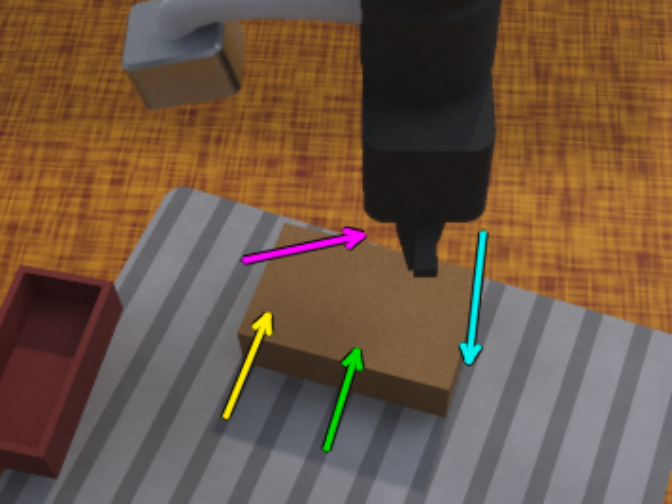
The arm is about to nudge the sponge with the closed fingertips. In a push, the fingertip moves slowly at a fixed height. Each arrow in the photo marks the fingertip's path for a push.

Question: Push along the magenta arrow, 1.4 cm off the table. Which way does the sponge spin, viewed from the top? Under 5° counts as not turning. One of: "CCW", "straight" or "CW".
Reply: CW
